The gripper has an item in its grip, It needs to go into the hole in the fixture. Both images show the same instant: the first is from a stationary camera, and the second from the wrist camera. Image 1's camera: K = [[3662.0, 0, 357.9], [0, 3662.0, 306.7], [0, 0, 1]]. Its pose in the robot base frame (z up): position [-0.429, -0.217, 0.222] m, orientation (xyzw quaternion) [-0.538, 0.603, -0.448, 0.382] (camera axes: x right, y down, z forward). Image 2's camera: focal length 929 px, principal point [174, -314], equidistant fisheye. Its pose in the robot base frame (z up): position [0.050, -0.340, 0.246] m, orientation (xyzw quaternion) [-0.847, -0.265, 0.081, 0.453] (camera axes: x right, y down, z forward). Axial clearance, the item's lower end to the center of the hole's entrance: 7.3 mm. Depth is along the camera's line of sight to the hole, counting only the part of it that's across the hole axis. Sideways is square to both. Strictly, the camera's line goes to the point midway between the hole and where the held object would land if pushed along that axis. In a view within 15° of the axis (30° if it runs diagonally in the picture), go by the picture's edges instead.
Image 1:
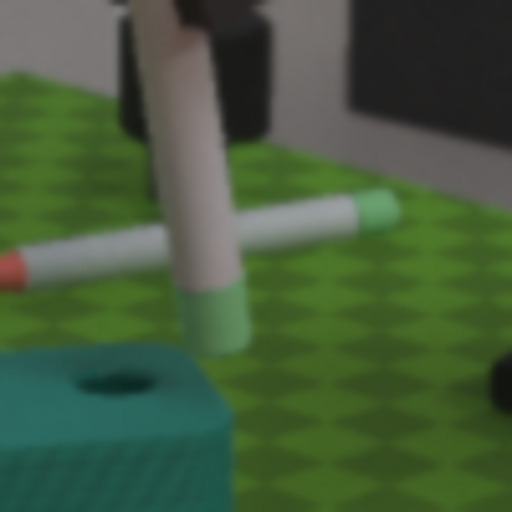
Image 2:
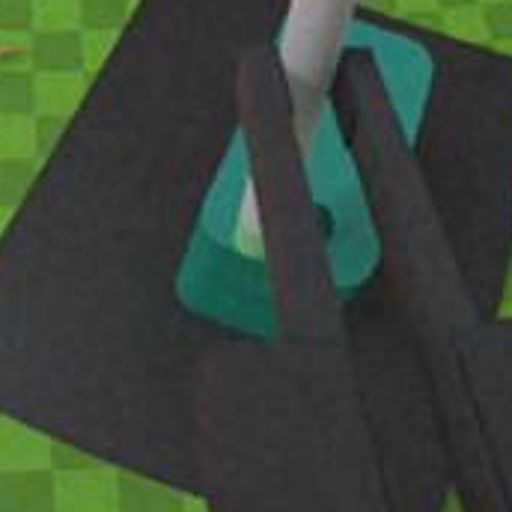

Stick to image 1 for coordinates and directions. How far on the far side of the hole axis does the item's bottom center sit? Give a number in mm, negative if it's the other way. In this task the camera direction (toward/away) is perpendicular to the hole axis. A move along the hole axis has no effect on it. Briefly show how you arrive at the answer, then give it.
Image 1: bottom at [218, 347], hole at [115, 381]
Image 2: bottom at [256, 241], hole at [312, 221]
Let g be the gap along the axis, d the offset away from image 1's camera, and s the offset to the right in image 1
s ≈ 14.2 mm
In image 1 it looks 4.7 mm out along the axis: 0.94 g + 0.33 d = 4.7
In image 2 it looks -7.6 mm across the axis (right is positive): 1.0 d - 0.06 s = -7.6
Solving: g = 7.4 mm, d = -6.7 mm
Answer: -6.7

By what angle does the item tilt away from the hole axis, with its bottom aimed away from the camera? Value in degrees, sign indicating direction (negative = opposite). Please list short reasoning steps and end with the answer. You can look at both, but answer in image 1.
If it were straight, the item would be seen about 71° from end-on
It's seen about 64° from end-on
Its tail end leans 71 - 64 = 7° closer to the camera, so its bottom points farther from the camera
Answer: 7

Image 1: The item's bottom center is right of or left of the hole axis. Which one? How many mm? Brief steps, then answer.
Bottom at [218, 347], hole at [115, 381]
Gap along the axis ≈ 7.3 mm
Pushed straight in, it lands at [218, 397]
Its miss has a component of 102.7 px right
Scale that way ≈ 7.25 px/mm
Offset = 102.7 / 7.25 = 14.2 mm
Answer: 14.2 mm right
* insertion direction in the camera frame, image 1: [-0.02, 0.95, 0.31]
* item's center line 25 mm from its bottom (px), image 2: [276, 173]
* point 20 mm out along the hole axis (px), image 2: [334, 185]
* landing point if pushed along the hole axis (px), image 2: [250, 253]

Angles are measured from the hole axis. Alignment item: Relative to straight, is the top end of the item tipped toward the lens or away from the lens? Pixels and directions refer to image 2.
The top end is tipped 9° away from the lens.
